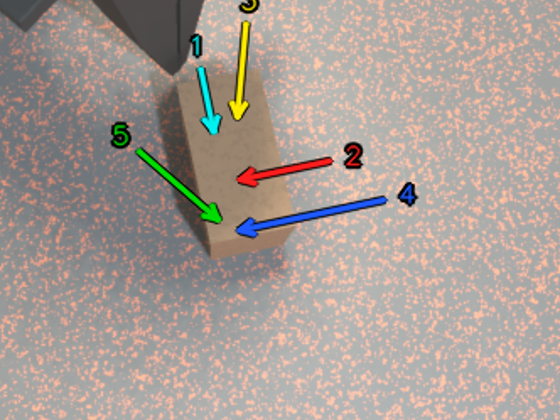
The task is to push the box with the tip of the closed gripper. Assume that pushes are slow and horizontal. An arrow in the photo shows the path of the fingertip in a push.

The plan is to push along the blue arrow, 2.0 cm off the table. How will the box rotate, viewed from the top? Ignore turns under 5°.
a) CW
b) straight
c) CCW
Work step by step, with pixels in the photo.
The push goes from (383, 200) to (239, 230).
In the photo, it goes mostly left.
The center of mass is at (233, 170).
The push's line passes below the center of mass.
Pushing left, below the center of mass, turns it clockwise.
Answer: a
